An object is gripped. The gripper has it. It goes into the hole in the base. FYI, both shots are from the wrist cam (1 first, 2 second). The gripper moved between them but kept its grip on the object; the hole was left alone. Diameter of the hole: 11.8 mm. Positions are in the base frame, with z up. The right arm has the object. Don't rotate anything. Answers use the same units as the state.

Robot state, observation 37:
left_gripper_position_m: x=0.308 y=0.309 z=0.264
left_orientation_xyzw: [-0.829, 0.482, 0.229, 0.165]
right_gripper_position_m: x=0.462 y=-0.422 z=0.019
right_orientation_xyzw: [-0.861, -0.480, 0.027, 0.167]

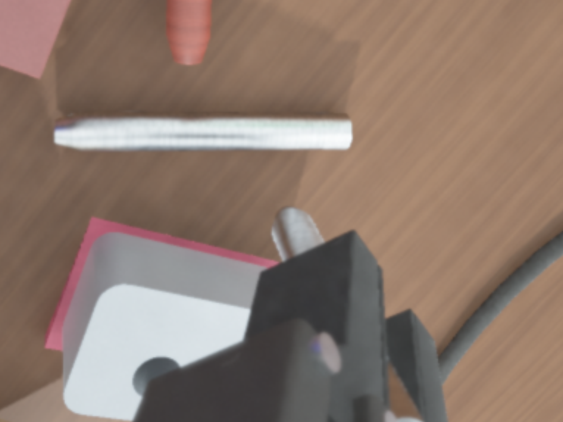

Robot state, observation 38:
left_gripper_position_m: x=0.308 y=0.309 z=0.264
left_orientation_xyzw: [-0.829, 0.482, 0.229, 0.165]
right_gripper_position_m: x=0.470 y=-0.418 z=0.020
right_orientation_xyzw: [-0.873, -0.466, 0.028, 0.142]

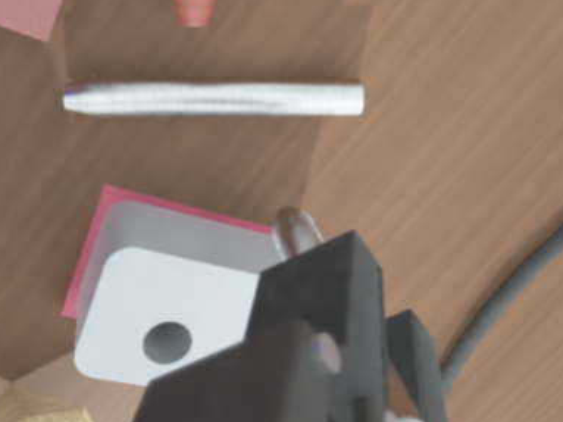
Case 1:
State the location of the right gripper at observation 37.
x=0.462 y=-0.422 z=0.019
